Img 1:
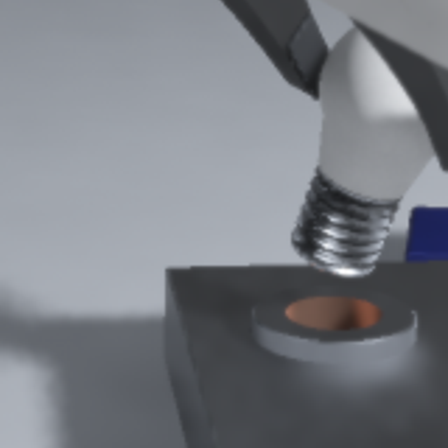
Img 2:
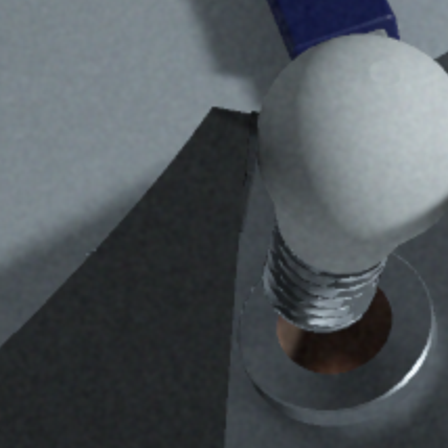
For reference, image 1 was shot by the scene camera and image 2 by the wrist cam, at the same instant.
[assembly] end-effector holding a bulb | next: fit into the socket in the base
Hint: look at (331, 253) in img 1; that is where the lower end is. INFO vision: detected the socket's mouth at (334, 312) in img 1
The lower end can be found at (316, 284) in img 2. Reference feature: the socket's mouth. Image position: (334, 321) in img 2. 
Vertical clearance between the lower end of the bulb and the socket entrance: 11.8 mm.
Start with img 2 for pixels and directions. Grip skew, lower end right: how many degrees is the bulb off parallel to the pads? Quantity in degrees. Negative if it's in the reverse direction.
0
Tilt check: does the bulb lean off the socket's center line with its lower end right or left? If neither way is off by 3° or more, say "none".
Left
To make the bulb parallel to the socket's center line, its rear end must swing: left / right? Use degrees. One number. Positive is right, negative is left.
-18
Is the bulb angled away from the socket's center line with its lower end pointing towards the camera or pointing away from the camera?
Away
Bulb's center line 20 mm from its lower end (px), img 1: (367, 161)
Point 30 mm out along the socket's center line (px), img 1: (340, 158)
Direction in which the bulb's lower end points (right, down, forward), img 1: [-0.34, 0.86, 0.38]
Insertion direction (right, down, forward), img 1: [-0.04, 0.97, 0.25]
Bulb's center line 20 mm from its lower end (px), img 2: (341, 207)
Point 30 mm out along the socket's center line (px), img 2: (299, 206)
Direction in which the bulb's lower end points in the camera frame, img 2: [-0.16, 0.64, 0.75]
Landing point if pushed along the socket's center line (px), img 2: (329, 326)
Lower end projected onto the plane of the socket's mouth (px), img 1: (329, 313)
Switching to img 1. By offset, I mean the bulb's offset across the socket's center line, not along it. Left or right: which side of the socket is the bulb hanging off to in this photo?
left
